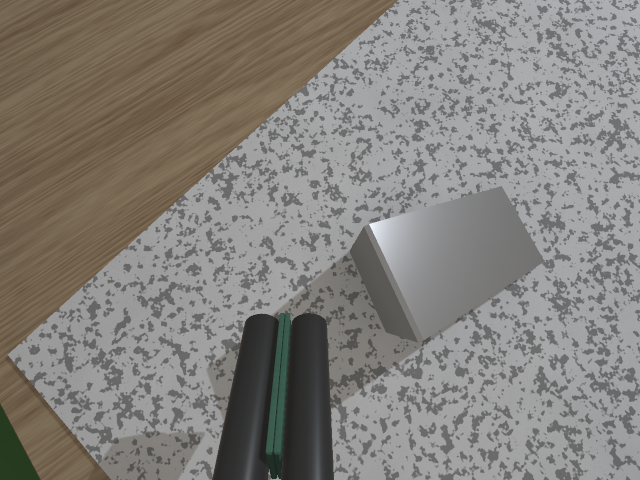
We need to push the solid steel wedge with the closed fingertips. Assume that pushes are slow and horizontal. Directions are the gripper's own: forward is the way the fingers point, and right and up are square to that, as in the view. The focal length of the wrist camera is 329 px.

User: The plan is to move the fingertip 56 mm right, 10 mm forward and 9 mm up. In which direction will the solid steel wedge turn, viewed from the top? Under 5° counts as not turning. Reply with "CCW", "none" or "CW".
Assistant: CCW

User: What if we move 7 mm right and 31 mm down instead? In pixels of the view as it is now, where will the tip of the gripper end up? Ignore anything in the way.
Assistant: [309, 378]

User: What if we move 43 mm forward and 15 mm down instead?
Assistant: [293, 275]

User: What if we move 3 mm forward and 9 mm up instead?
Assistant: [285, 303]

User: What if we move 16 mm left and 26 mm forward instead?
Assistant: [250, 277]

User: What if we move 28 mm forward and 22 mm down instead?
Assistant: [293, 308]

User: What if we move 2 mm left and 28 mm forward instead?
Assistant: [286, 273]

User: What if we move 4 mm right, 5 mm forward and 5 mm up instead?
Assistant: [297, 307]
